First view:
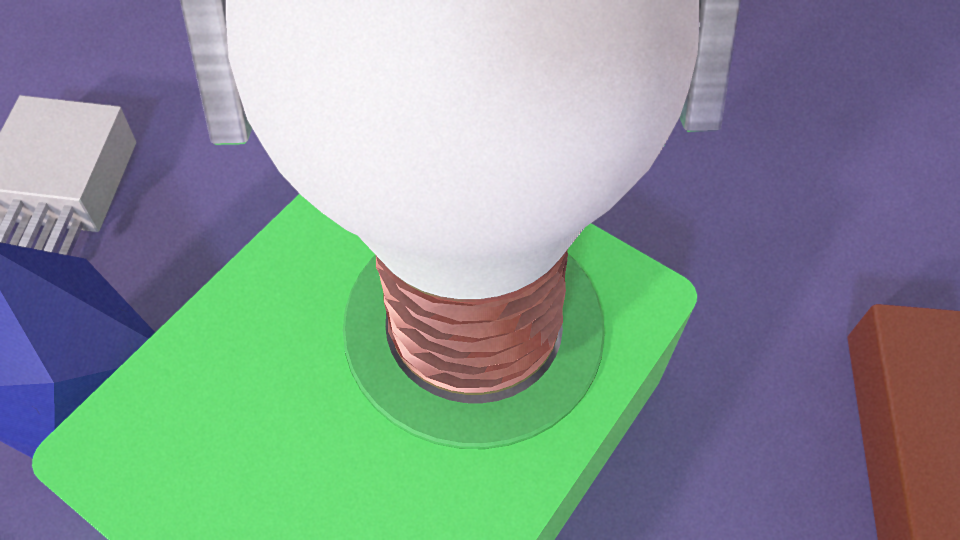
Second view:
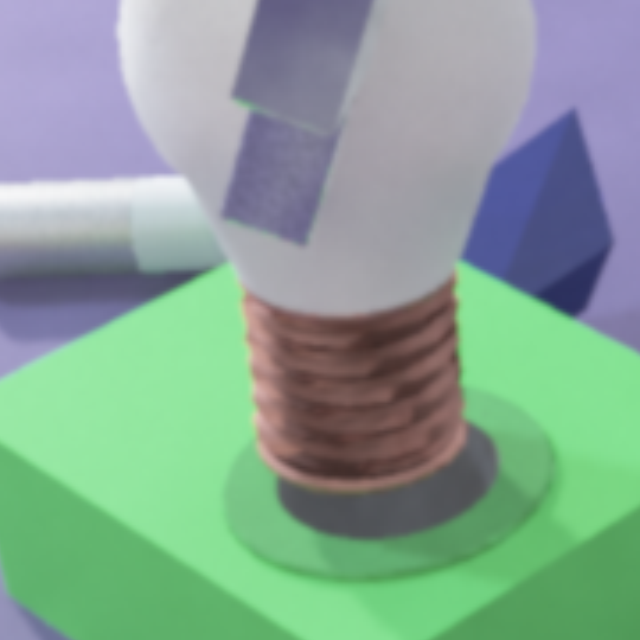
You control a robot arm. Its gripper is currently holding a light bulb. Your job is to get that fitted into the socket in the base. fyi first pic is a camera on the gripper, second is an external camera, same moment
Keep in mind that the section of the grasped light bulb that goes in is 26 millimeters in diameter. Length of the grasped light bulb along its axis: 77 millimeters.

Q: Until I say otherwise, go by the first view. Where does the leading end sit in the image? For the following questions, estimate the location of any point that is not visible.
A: (475, 322)
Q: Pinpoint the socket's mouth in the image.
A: (474, 321)
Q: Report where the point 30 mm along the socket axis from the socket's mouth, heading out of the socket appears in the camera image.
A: (479, 207)
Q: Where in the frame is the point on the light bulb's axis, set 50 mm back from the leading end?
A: (465, 68)
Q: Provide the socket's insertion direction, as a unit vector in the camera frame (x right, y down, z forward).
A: [-0.03, 0.53, 0.85]
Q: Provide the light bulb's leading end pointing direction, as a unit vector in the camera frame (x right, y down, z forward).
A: [0.02, 0.58, 0.82]
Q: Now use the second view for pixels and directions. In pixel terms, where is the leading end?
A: (362, 440)
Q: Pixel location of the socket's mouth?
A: (388, 471)
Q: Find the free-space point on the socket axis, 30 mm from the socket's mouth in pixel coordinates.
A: (356, 266)
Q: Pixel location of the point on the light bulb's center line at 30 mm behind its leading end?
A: (345, 227)
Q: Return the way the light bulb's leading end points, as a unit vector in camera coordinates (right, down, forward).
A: [-0.05, 0.85, 0.52]
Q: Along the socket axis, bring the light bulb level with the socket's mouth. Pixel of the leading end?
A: (367, 471)
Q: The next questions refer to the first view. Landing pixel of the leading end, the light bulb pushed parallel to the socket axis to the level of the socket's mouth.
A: (474, 336)
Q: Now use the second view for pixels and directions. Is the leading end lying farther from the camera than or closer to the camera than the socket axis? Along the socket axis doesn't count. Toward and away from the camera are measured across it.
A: farther
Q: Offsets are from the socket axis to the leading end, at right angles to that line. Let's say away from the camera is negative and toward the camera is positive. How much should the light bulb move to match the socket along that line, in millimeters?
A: +0.9 mm
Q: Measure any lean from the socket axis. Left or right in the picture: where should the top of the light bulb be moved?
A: Left
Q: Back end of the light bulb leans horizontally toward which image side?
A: Right
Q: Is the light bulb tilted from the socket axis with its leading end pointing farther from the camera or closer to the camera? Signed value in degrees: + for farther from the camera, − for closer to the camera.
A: -1
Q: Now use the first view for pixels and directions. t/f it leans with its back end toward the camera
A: false
